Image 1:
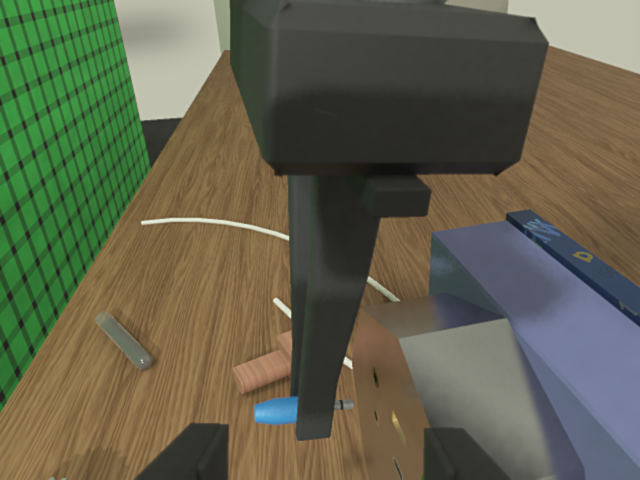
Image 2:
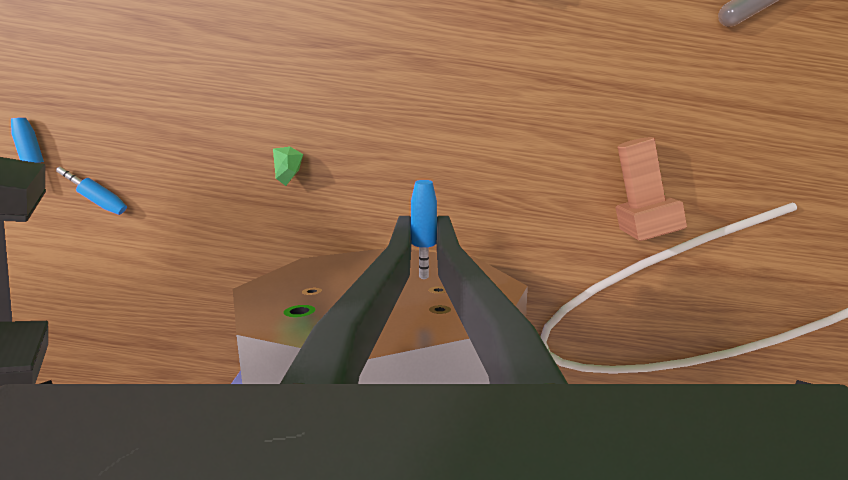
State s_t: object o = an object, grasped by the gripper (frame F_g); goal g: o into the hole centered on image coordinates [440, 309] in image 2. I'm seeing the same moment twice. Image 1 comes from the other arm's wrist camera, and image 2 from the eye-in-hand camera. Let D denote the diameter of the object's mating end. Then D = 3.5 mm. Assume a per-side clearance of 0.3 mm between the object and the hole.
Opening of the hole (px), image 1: (375, 377)

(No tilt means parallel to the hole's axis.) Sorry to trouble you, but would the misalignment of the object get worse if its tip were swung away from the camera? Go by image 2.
Yes

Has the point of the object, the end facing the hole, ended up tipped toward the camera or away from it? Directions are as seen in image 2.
Away from it
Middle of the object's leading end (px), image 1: (353, 403)
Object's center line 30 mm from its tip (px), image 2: (424, 199)
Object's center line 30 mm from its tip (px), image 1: (272, 411)
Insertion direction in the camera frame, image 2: [0.01, 0.97, 0.25]
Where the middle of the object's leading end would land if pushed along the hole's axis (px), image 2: (424, 304)
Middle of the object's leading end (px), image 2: (424, 277)

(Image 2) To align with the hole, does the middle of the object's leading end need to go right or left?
Right

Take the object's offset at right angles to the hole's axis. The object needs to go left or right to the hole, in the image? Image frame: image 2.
Right
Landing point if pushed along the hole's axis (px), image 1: (380, 398)
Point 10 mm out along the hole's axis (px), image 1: (350, 382)

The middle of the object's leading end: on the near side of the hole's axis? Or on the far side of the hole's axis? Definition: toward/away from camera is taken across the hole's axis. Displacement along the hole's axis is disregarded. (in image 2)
Far side

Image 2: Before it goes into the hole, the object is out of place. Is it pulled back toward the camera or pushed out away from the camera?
Pushed out
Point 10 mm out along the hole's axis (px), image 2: (439, 283)

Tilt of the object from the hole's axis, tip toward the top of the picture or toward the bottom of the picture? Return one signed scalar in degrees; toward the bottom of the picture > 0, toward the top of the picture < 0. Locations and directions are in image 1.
6
